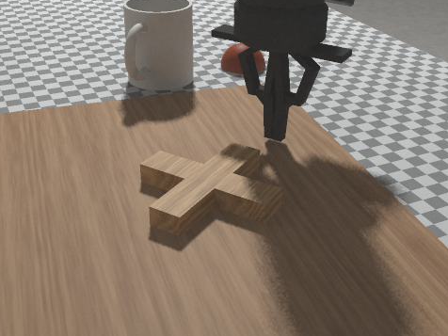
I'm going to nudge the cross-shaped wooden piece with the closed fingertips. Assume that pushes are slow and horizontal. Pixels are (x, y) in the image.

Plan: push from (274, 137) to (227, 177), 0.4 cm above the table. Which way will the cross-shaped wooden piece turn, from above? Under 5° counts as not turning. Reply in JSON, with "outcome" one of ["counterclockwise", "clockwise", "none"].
{"outcome": "none"}
